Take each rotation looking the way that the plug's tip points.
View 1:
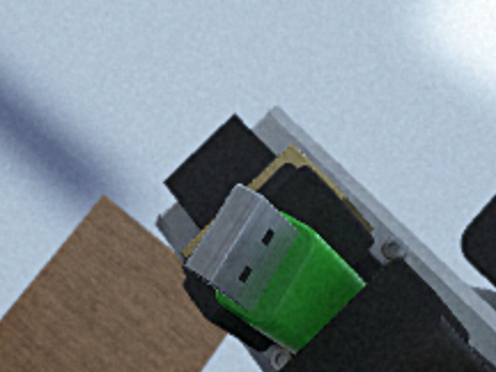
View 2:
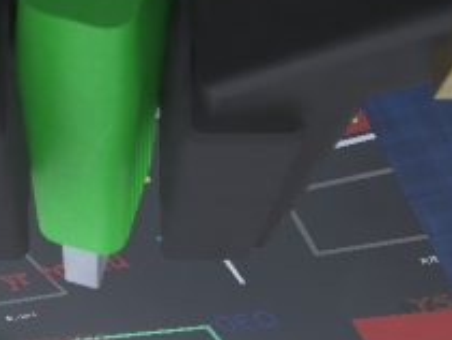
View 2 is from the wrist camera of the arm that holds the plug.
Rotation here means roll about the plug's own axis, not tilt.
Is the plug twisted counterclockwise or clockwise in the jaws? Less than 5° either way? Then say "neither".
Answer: Clockwise
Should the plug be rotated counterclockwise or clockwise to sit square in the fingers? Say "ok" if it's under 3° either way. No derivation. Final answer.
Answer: Counterclockwise
